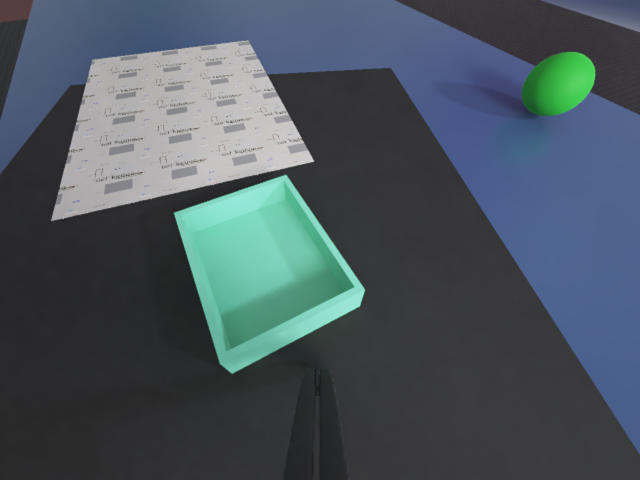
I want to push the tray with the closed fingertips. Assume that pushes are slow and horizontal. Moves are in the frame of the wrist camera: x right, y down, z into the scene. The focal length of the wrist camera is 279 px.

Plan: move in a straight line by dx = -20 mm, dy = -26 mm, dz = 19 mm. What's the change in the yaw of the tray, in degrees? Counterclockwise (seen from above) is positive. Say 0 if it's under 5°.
0
